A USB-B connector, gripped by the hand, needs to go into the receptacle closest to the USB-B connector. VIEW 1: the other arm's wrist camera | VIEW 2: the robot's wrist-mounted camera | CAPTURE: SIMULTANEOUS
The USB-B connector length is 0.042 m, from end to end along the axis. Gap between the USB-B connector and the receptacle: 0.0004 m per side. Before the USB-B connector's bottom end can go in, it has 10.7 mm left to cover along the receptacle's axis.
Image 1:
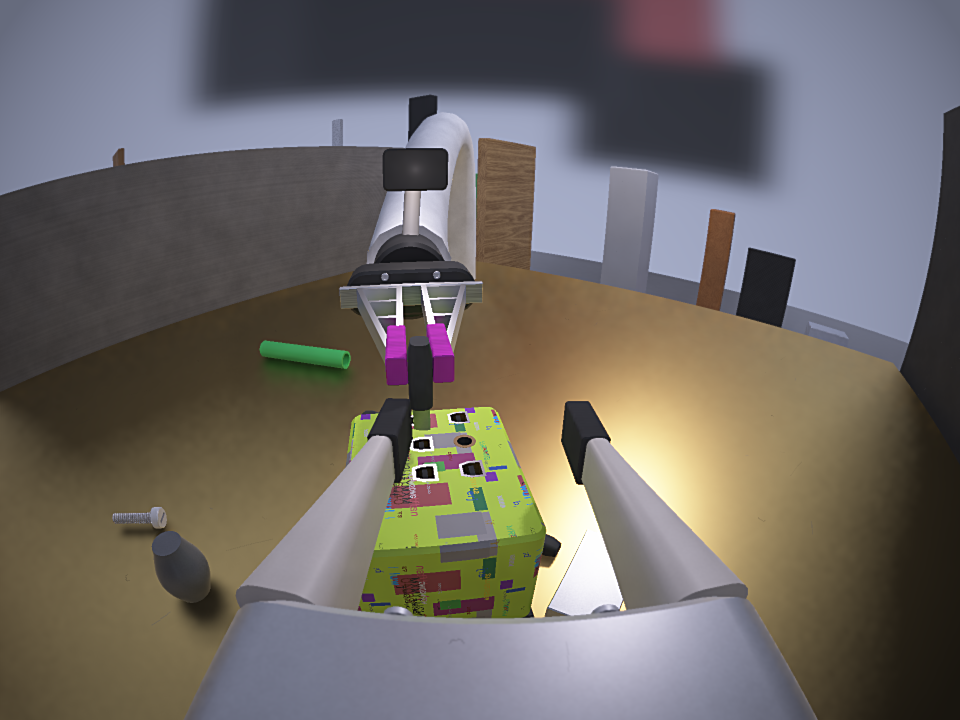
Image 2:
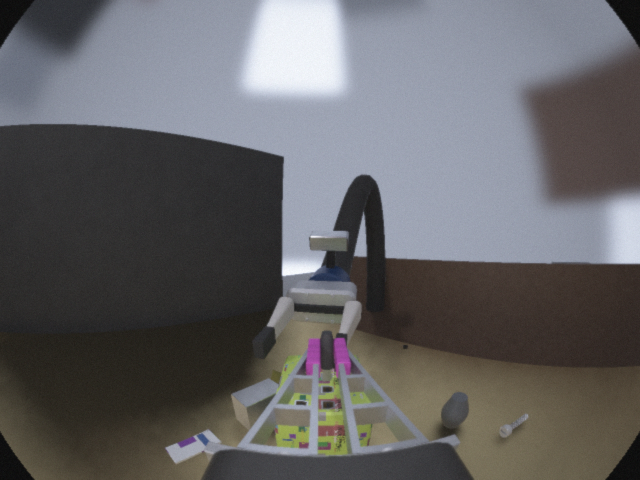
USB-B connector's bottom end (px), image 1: [421, 425]
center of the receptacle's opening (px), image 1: [421, 444]
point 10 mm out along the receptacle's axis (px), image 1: [420, 426]
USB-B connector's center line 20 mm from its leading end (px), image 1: [420, 387]
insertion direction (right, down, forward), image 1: [-0.03, 0.91, 0.42]
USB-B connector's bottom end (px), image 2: [326, 379]
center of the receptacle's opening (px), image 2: [327, 389]
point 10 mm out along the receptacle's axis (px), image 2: [327, 380]
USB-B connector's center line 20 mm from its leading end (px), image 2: [326, 357]
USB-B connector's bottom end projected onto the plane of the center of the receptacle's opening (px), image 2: [326, 389]
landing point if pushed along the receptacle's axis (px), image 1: [422, 444]
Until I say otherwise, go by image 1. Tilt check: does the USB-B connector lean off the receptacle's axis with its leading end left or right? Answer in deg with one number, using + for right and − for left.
-1
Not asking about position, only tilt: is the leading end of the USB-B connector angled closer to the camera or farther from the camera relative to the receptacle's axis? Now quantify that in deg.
4° farther
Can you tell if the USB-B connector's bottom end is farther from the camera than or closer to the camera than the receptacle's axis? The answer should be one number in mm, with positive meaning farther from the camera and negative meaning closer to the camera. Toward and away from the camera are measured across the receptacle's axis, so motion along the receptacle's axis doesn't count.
-0.4
